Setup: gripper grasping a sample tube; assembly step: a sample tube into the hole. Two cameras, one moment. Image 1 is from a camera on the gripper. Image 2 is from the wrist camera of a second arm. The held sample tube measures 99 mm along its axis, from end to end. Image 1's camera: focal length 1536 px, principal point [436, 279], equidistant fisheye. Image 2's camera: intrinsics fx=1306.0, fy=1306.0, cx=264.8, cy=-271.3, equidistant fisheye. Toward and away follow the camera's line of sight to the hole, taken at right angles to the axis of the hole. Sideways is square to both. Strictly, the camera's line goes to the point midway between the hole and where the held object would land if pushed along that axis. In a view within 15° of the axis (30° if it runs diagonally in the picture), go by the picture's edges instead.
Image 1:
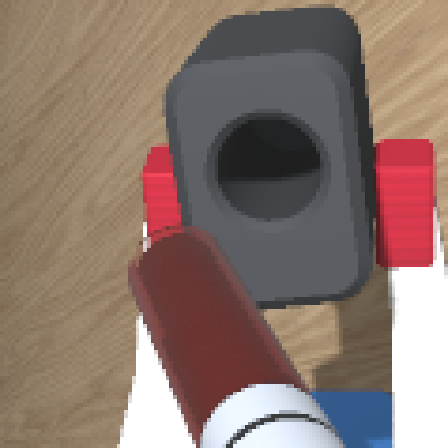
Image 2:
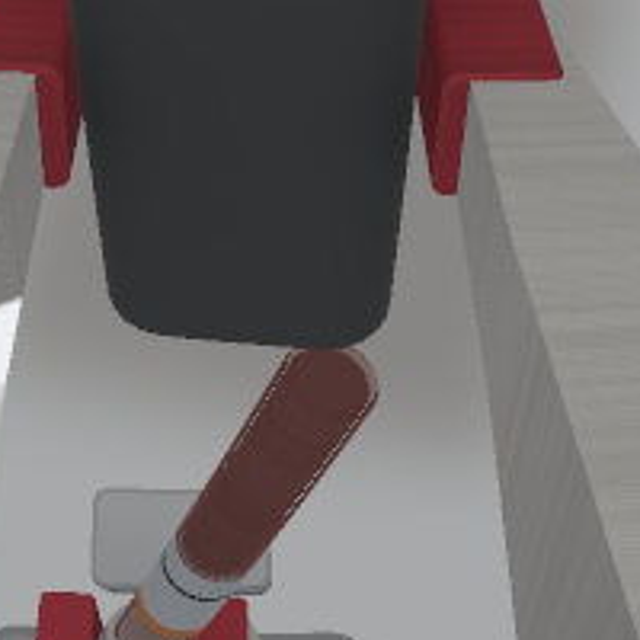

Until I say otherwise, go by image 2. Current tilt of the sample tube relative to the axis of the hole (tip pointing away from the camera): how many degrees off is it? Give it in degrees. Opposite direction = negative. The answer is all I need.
+3

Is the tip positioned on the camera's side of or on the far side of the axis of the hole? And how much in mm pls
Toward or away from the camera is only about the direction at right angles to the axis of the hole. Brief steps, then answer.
Image 2: tip at [333, 375], hole at [260, 186]
Image 1: tip at [176, 270], hole at [268, 172]
Let g be the gap along the axis, d the offset away from image 2's camera, and s the offset to the right in image 2
s ≈ 8.8 mm
In image 2 it looks 23.2 mm out along the axis: 0.64 g - 0.77 d + 0.04 s = 23.2
In image 1 it looks 14.9 mm out along the axis: 0.26 g - 0.89 d + 0.38 s = 14.9
Solving: g = 31.0 mm, d = -3.9 mm
=> 3.9 mm to the camera's side

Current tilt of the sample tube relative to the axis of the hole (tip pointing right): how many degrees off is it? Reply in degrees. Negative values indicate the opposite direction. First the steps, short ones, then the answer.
Tip at [333, 375]
50 mm back along its center line: [215, 547]
If it were straight, that would be at [319, 542]
The difference has a component of 103.4 px left
At about 6.88 px/mm, that's 103.4 / 6.88 = 15.0 mm
Its rear end leans asin(15.0 / 50) = 17° that way, so its tip points right
=> +17
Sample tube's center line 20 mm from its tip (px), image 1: [207, 330]
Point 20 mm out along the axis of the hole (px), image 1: [254, 211]
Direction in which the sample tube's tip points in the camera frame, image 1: [-0.32, -0.33, 0.89]
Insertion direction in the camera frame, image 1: [-0.02, -0.32, 0.95]
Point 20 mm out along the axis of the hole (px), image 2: [260, 295]
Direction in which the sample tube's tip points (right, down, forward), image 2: [0.31, -0.84, -0.45]
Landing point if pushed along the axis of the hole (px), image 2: [345, 216]
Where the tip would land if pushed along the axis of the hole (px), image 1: [208, 200]

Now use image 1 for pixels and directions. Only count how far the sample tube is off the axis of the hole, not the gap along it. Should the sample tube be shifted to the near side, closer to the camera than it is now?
Yes

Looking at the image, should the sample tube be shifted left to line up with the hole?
No

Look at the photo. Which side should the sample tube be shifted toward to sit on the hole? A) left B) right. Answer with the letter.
B
